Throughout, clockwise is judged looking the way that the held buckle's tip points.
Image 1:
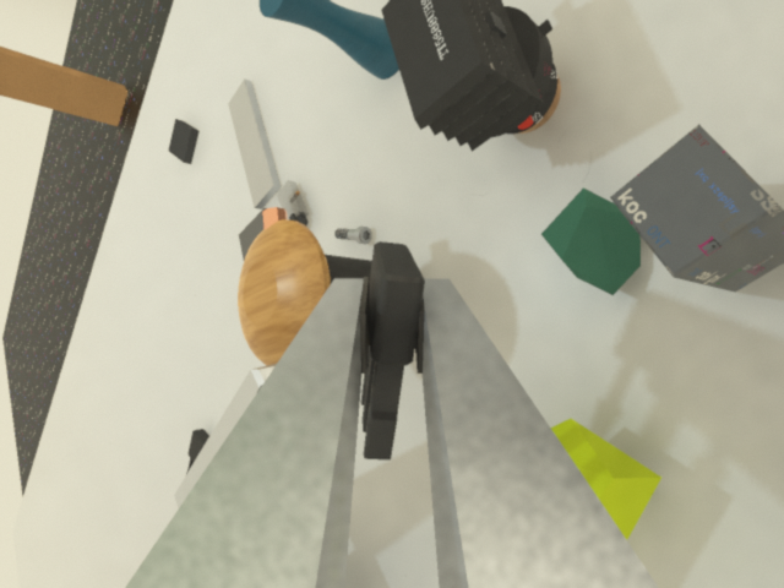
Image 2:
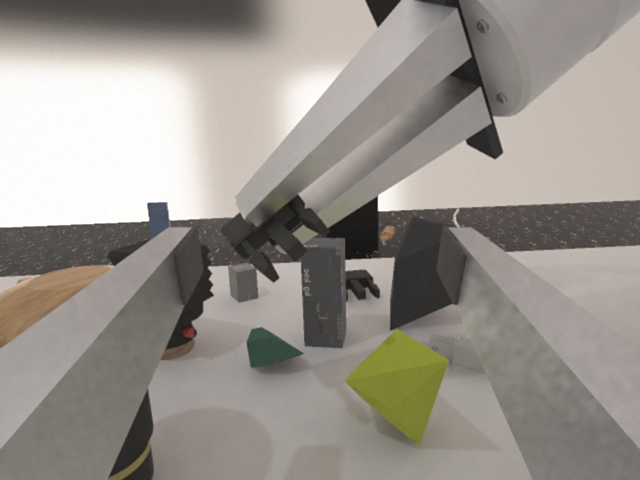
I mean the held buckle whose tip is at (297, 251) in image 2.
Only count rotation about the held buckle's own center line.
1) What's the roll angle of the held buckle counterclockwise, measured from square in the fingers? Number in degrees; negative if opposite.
+5
